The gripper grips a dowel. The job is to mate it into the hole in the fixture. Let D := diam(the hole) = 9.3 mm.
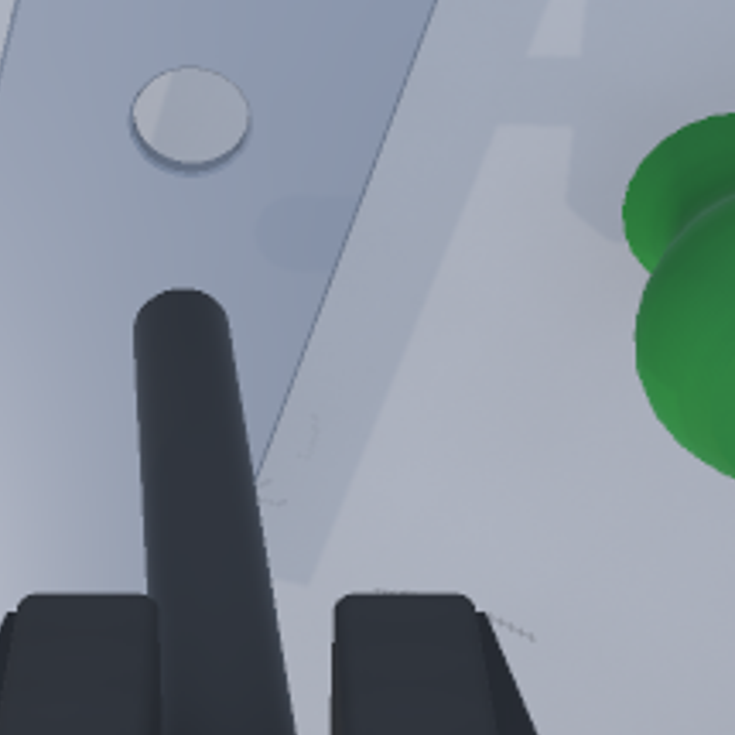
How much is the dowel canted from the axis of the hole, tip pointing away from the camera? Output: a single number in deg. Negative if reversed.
+4
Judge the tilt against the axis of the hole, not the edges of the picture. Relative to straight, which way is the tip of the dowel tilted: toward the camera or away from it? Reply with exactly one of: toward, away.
away
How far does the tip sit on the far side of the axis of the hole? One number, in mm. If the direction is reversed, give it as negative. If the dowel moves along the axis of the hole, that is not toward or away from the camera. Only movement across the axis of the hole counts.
+8.9
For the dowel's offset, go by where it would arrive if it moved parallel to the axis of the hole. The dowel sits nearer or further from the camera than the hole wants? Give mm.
Further, 8.9 mm.
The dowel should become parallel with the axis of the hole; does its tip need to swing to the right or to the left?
right
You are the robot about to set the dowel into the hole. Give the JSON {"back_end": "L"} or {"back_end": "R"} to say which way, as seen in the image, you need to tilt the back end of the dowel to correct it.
{"back_end": "L"}
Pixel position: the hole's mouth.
(190, 123)
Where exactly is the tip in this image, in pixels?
(180, 325)
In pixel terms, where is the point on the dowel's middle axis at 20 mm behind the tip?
(198, 488)
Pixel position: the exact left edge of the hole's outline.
(132, 119)
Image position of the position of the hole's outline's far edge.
(187, 173)
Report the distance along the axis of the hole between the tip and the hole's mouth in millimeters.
15.4 mm
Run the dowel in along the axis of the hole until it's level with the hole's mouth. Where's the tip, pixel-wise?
(187, 219)
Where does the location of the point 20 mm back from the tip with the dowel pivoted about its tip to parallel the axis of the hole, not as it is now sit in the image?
(169, 507)
